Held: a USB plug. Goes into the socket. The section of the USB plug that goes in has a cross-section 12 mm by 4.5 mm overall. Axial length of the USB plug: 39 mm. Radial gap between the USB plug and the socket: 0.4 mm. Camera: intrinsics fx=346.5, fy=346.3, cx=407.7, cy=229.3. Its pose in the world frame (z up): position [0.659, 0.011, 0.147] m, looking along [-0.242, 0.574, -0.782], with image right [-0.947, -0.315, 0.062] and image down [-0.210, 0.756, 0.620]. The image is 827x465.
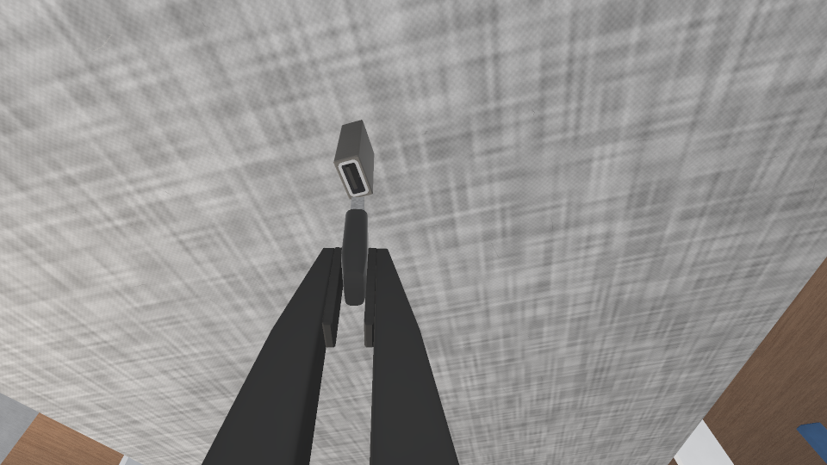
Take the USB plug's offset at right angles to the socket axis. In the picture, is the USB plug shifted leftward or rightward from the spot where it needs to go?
It's shifted rightward.
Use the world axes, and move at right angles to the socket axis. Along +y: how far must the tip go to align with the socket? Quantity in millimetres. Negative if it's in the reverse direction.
-6.7
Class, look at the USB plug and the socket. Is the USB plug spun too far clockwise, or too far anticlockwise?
clockwise
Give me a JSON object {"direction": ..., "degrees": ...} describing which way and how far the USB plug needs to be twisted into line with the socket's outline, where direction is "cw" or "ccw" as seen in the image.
{"direction": "ccw", "degrees": 18}
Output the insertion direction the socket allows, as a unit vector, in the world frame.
[0.00, 0.00, -1.00]
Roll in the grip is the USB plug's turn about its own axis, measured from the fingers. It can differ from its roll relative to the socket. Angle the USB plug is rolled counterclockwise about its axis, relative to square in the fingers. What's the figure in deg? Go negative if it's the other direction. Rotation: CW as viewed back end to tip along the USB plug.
0
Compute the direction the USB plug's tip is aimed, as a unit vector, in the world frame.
[0.01, 0.04, -1.00]
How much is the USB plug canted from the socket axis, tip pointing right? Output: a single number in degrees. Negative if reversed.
-1
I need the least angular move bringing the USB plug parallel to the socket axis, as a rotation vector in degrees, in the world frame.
[-2, 1, 0]
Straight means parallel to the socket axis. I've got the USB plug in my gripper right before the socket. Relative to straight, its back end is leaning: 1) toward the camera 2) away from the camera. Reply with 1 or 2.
1
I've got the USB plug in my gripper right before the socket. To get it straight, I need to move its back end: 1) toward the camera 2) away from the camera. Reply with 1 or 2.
2
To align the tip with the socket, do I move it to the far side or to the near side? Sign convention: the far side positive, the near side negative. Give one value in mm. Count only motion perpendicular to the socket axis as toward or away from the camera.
-7.1
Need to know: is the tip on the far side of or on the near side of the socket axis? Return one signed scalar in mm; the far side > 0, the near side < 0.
+7.1
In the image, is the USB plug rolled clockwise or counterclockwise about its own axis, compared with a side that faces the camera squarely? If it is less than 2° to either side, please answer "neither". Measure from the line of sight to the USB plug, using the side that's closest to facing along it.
counterclockwise
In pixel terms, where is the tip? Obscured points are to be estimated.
(358, 210)
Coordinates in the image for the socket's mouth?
(353, 178)
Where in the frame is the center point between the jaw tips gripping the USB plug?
(356, 259)
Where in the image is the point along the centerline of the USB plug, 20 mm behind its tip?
(356, 245)
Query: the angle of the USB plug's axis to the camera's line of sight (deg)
33
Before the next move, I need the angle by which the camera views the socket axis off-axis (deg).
30
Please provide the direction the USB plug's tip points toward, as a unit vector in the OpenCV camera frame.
[-0.08, -0.59, 0.80]
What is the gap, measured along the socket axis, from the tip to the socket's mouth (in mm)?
10.1
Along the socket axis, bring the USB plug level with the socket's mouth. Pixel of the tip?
(359, 195)
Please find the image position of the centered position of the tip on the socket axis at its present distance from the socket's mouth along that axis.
(352, 193)
